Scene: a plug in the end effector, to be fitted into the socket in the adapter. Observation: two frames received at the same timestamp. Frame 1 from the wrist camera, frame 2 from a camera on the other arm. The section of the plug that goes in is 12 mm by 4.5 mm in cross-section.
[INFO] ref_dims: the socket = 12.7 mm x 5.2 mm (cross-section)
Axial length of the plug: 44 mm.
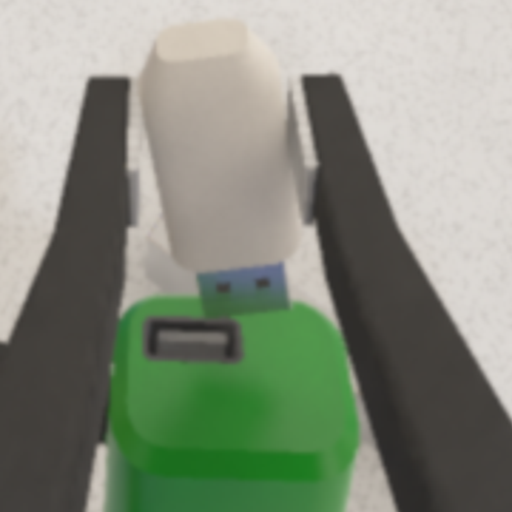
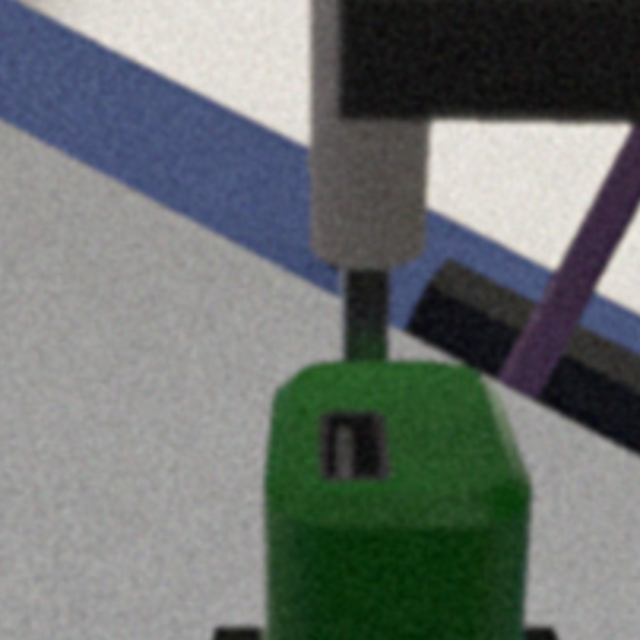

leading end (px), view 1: (246, 300)
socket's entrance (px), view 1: (192, 339)
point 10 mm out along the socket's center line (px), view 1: (198, 287)
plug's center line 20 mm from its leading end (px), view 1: (227, 190)
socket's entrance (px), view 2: (353, 443)
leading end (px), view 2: (363, 328)
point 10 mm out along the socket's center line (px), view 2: (354, 348)
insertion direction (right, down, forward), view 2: [0.00, 0.96, 0.29]
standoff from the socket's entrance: 9.2 mm
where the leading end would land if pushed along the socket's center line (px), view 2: (362, 412)
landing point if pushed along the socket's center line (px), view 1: (240, 348)
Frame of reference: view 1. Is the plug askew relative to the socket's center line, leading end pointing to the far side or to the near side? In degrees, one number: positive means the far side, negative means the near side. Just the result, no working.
2
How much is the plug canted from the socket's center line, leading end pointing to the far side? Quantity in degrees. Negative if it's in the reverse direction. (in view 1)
2
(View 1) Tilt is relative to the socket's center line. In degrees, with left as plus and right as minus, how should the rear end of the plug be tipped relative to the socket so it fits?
-12°
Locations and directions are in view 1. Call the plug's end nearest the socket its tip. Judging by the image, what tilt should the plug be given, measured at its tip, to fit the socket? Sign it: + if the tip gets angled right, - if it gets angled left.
-12°
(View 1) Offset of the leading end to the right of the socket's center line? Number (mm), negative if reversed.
6.8
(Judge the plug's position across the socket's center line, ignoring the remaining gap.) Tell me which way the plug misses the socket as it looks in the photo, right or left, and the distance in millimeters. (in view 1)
Right, 6.8 millimeters
